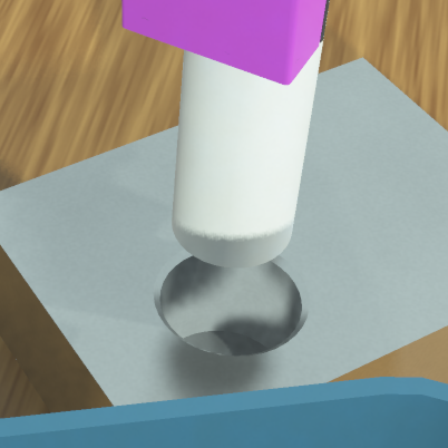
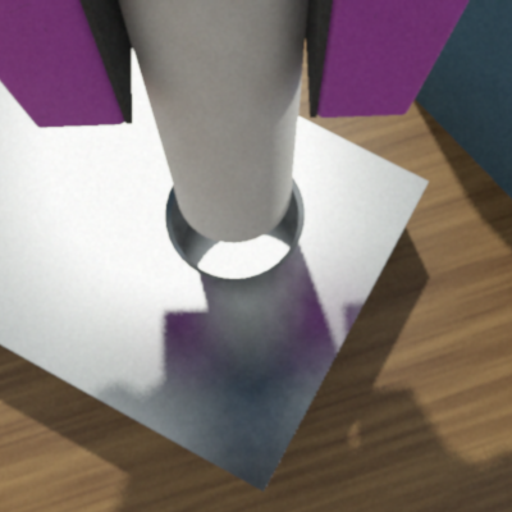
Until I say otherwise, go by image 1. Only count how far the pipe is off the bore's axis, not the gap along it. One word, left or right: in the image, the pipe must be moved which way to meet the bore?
right
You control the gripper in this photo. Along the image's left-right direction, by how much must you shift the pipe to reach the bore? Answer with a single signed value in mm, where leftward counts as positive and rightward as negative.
-1.2 mm
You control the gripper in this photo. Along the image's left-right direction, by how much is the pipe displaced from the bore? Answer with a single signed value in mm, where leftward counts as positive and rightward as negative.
+1.2 mm
